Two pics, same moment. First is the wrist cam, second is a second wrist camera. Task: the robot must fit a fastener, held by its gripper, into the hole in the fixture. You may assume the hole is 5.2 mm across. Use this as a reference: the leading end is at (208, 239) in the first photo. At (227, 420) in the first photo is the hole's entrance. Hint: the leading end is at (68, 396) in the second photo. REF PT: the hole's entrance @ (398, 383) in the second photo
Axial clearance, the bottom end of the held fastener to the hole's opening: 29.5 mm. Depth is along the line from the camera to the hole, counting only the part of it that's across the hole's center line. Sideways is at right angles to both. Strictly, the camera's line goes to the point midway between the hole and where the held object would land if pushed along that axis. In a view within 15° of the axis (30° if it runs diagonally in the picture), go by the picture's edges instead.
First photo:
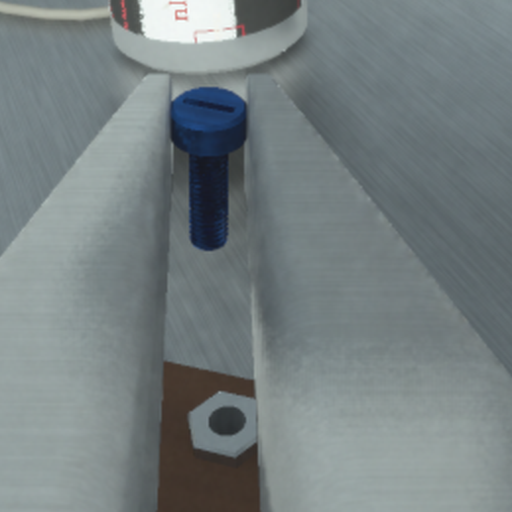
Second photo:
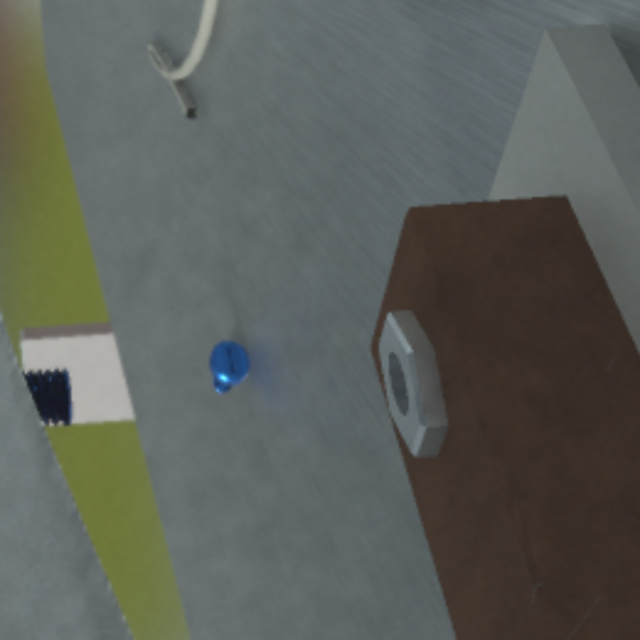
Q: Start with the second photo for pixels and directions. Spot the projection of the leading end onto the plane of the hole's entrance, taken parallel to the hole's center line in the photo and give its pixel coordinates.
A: (393, 372)
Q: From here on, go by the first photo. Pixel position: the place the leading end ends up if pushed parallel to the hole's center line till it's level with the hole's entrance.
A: (226, 413)
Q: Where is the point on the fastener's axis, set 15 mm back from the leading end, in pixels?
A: (208, 140)
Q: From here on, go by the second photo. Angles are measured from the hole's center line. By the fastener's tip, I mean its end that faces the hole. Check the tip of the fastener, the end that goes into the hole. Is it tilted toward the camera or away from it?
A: Away from it
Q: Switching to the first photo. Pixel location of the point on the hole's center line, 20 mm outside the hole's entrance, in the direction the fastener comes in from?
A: (215, 305)
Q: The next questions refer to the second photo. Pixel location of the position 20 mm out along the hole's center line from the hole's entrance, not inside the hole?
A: (175, 399)
